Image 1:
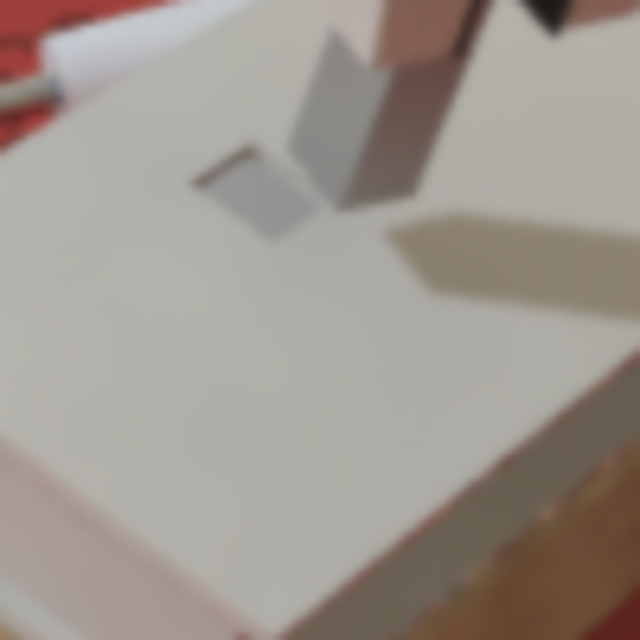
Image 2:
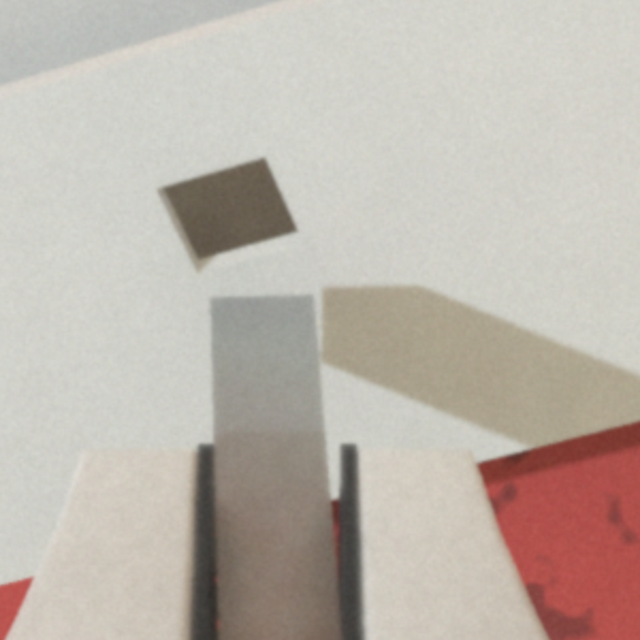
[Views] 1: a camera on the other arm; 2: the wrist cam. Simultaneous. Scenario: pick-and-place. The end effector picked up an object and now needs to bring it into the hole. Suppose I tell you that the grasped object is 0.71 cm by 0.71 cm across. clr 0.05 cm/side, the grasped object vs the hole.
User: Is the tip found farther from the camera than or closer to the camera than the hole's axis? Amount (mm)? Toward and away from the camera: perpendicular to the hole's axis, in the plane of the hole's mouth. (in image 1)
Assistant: closer, 2.5 mm
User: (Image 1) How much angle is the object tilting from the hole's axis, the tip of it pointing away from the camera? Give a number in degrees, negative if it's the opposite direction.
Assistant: -1
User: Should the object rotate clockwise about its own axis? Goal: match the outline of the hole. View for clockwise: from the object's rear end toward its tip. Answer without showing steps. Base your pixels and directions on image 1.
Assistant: no
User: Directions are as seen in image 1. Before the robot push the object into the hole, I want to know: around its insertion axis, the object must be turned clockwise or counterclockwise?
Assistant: Counterclockwise
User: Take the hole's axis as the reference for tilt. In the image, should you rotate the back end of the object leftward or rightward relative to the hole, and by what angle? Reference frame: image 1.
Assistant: Leftward, 2°
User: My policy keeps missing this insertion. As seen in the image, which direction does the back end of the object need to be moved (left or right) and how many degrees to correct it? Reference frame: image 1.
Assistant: Left, 2 degrees
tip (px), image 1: (349, 176)
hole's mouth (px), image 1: (263, 191)
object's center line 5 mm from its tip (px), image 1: (369, 123)
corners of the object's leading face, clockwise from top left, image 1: (284, 151), (361, 137), (413, 200), (336, 215)
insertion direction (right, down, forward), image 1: [-0.28, 0.68, 0.68]
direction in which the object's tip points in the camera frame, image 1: [-0.31, 0.68, 0.66]
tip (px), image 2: (262, 333)
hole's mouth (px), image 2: (230, 216)
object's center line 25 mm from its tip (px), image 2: (276, 606)
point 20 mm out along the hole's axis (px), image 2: (225, 411)
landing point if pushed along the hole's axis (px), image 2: (262, 279)
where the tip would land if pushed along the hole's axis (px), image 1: (328, 235)
